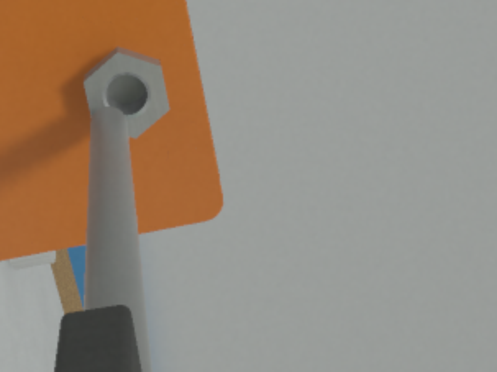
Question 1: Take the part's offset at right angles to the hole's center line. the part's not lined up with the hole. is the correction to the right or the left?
to the right
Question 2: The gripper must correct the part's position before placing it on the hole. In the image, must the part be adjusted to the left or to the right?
To the right
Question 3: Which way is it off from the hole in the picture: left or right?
Left
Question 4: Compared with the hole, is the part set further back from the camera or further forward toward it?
Further back
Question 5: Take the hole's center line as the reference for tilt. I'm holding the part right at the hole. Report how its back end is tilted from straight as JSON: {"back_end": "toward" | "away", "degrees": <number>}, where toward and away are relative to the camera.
{"back_end": "away", "degrees": 2}
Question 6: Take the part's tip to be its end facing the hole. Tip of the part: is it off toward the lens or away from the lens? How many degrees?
Toward the lens, 2°
